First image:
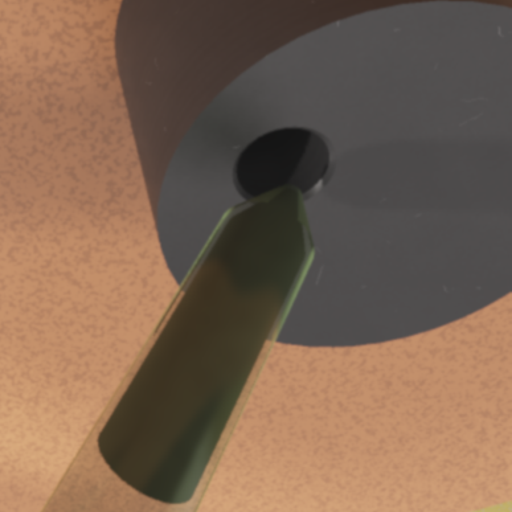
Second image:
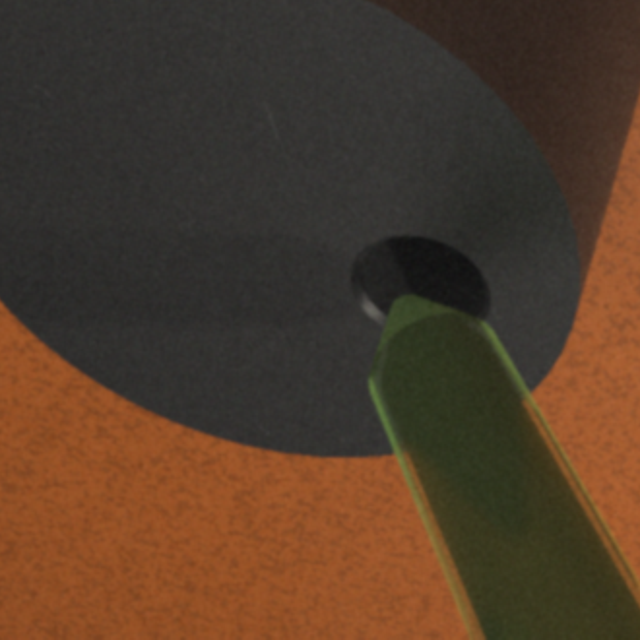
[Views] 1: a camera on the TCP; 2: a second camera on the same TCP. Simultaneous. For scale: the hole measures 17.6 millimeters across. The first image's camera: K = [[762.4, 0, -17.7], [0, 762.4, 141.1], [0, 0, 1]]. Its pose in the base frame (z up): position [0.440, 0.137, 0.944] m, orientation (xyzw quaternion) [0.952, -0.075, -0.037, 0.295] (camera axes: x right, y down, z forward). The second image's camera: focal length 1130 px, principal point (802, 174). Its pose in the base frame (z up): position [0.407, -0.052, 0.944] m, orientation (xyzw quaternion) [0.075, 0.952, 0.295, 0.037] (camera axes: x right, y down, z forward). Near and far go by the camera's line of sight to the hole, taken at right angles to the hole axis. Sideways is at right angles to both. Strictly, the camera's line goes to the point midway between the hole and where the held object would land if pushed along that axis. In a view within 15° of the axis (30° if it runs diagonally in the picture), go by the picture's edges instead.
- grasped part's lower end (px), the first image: (290, 193)
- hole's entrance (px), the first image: (284, 168)
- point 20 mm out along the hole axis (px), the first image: (318, 238)
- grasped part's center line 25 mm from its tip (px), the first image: (245, 276)
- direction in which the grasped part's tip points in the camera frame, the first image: [0.56, -0.52, 0.65]
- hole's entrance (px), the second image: (421, 290)
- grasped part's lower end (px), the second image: (406, 307)
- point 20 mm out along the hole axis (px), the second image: (372, 393)
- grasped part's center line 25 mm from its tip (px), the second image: (460, 416)
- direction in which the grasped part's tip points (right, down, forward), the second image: [-0.52, -0.44, 0.74]
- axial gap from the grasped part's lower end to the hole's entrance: 5.6 mm
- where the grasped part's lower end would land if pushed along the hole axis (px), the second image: (419, 281)
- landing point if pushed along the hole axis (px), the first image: (281, 175)
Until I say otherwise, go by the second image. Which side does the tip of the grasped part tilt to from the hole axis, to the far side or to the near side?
far side
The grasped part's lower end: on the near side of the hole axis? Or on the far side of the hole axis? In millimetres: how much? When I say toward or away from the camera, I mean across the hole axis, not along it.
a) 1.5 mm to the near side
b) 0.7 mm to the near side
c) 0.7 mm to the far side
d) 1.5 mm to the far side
a
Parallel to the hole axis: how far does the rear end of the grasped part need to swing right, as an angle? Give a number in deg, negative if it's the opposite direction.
-26
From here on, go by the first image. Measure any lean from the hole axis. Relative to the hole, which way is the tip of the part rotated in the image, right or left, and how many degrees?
Right, 29 degrees
